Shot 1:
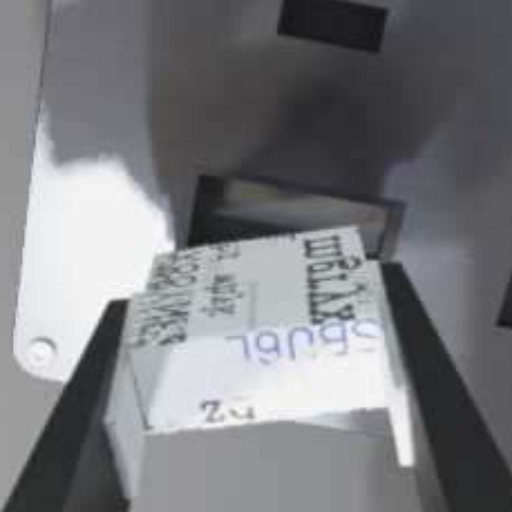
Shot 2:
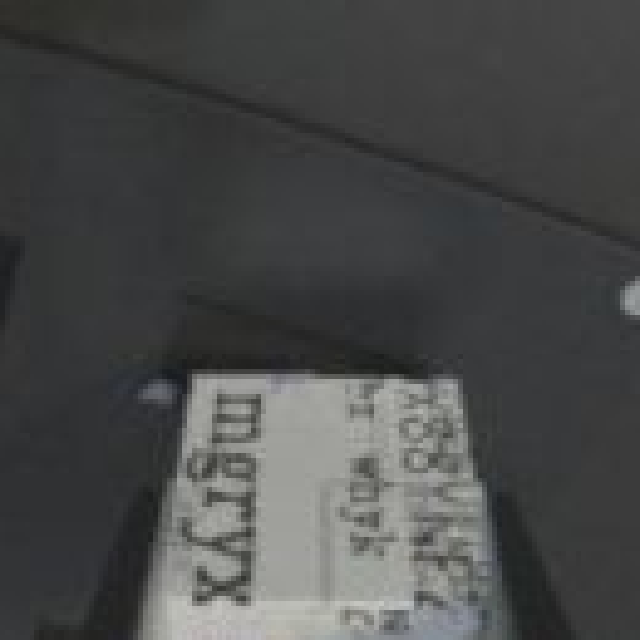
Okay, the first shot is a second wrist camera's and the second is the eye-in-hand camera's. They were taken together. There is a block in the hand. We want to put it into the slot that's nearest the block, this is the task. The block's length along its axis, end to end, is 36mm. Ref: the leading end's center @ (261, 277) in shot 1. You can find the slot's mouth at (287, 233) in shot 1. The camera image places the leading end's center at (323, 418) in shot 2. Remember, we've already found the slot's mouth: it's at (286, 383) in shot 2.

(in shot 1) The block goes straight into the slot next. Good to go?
Not yet. Roll the block 19° clockwise, as seen from its rear end. Shift the block 4.4 mm to the right and 3.6 mm toward the viewer. Then slide it straight in.

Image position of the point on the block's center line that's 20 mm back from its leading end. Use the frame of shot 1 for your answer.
(260, 326)

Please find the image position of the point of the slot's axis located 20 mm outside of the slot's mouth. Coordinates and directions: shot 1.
(289, 274)

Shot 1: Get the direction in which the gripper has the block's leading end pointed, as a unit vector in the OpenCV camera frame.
[0.01, -0.38, 0.92]

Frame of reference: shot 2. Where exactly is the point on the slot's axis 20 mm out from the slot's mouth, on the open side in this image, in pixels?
(282, 484)

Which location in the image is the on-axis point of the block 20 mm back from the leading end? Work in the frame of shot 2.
(324, 532)

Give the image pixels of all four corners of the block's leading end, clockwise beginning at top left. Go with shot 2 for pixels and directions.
(197, 376), (452, 381), (443, 457), (201, 453)

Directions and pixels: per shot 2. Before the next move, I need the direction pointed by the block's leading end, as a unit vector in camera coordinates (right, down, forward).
[-0.02, -0.60, 0.80]

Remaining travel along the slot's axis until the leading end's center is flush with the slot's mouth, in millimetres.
11.1 mm

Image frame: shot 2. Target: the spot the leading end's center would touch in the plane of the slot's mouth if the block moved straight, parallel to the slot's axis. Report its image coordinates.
(323, 365)

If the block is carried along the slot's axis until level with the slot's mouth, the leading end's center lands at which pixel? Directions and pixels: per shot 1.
(261, 254)
